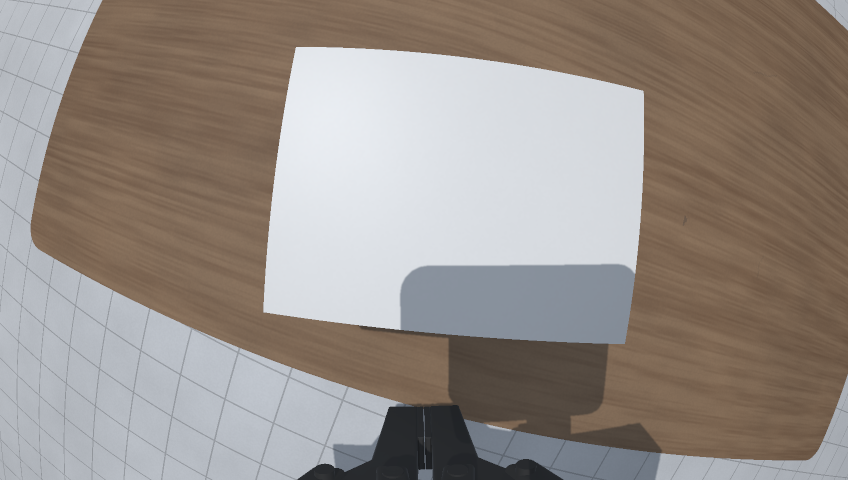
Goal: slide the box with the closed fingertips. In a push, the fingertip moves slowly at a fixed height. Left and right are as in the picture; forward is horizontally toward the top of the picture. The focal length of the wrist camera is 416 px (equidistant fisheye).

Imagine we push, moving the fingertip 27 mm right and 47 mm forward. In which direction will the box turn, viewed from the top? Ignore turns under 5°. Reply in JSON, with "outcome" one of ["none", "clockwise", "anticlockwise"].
{"outcome": "anticlockwise"}
